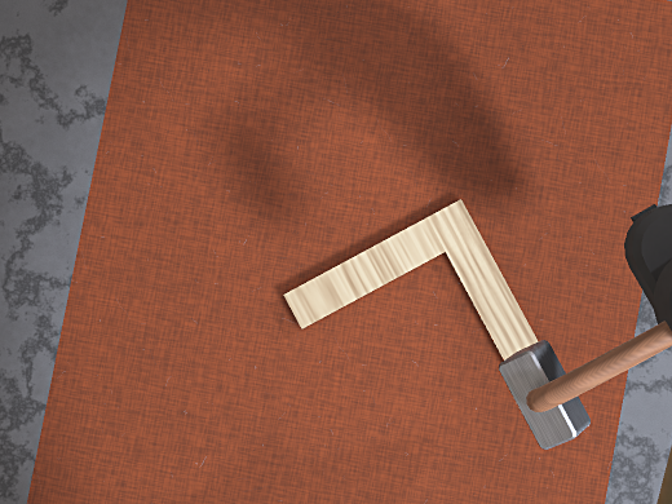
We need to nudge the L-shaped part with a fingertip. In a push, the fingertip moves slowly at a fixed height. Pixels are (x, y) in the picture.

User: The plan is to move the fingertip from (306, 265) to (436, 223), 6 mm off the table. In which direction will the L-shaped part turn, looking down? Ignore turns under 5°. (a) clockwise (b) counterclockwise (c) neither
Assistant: c
